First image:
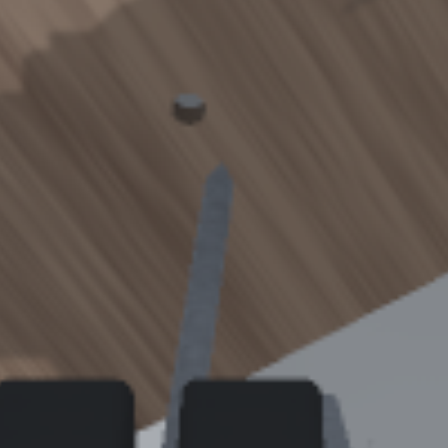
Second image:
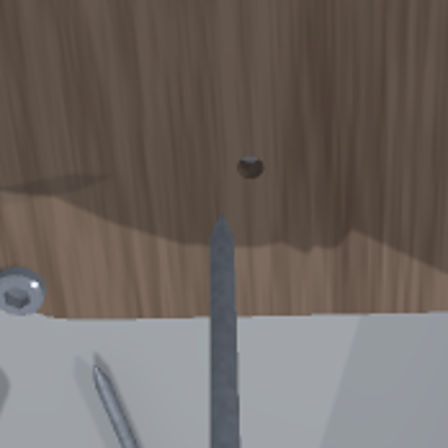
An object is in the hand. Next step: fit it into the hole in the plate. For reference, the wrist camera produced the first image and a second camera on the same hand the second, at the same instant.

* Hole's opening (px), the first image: [188, 109]
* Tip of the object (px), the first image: [222, 164]
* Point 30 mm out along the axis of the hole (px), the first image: [173, 287]
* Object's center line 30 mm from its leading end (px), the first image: [192, 367]
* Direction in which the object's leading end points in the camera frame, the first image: [0.05, -0.58, 0.81]
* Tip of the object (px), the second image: [221, 215]
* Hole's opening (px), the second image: [250, 167]
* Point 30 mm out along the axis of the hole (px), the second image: [247, 367]
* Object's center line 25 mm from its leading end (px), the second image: [224, 412]
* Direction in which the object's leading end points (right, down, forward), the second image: [-0.01, -0.47, 0.88]
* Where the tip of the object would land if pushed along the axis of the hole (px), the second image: [224, 156]
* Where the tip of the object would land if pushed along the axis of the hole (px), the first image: [225, 107]

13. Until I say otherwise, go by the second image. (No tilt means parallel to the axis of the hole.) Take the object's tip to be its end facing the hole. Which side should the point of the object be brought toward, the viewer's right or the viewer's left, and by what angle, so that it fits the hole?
The viewer's right, 2°

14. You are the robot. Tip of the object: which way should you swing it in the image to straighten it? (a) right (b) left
a

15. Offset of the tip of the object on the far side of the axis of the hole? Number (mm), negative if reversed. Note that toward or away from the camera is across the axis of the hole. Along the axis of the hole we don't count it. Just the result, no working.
-1.4

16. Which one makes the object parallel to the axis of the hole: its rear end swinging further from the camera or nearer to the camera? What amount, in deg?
Nearer, 1 degree

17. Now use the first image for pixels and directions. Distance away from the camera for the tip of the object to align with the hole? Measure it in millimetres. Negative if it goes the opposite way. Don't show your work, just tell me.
0.4

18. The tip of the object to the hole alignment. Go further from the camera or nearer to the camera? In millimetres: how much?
Further, 0.4 mm
